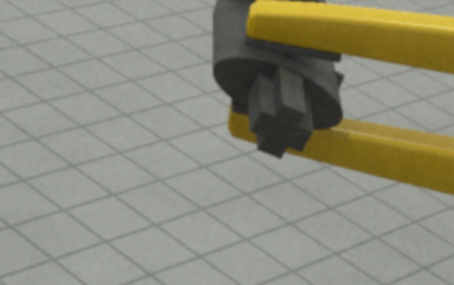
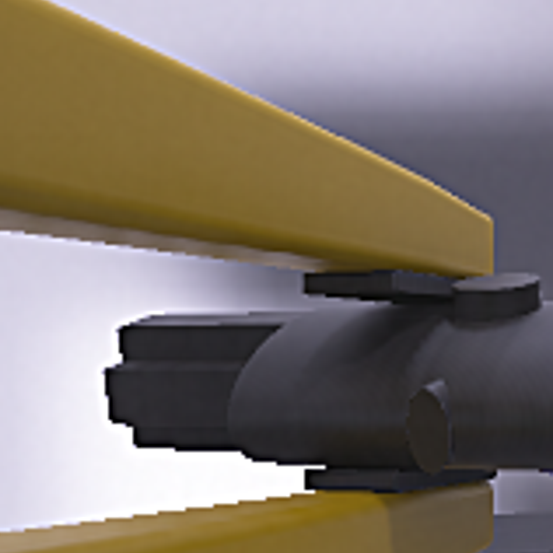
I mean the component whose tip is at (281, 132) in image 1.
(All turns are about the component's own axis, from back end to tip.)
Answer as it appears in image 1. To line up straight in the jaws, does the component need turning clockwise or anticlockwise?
Anticlockwise
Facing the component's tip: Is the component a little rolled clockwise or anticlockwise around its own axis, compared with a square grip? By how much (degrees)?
Clockwise, 14°
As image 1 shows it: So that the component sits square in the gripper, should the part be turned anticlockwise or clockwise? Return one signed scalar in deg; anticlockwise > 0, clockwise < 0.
+14
